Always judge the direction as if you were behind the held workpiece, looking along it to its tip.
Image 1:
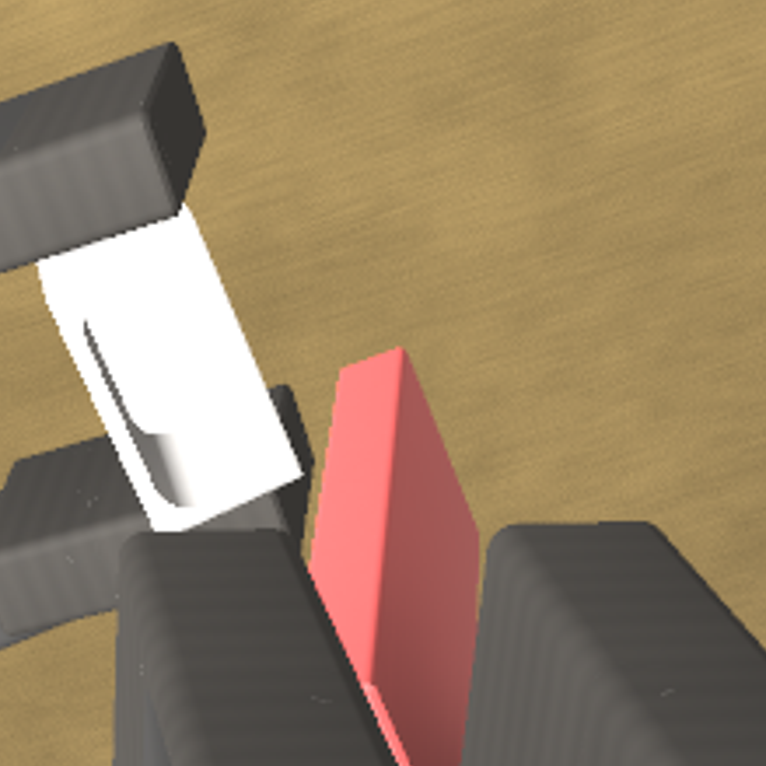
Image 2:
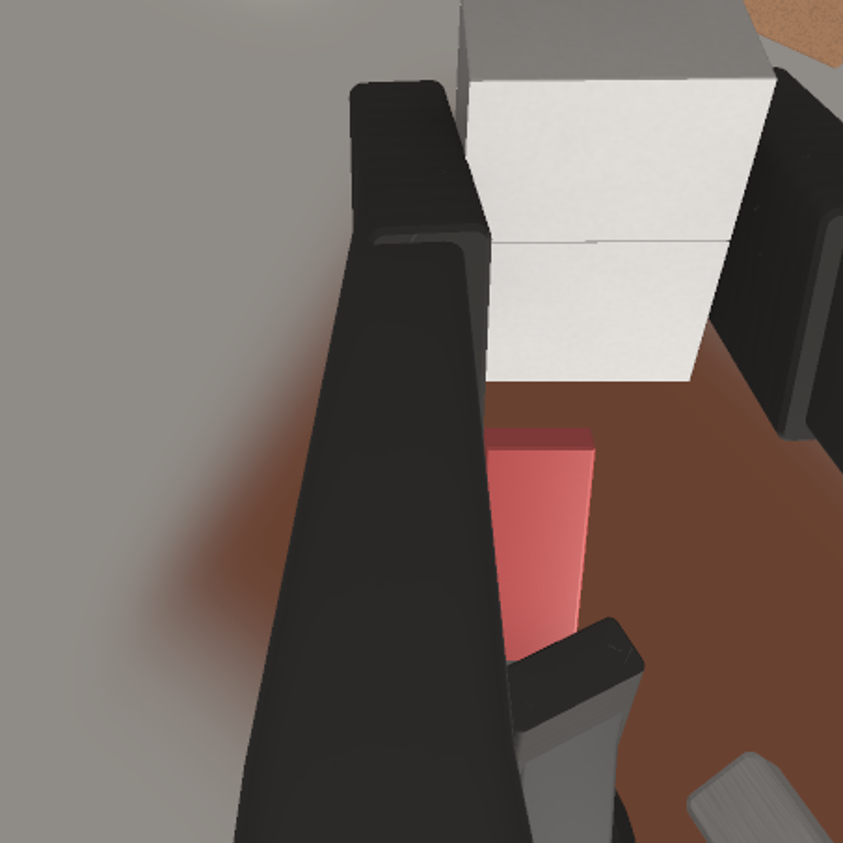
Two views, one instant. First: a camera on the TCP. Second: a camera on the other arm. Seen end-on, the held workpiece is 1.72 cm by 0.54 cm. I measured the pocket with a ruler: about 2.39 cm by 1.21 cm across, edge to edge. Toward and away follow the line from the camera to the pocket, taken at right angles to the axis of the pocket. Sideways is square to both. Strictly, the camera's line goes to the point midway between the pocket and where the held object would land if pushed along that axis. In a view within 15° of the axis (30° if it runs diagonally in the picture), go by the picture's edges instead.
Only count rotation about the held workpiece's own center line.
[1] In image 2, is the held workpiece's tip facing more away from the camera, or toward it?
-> toward

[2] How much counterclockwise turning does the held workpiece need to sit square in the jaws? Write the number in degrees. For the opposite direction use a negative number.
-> -26.9

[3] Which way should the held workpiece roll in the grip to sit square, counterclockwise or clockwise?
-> clockwise
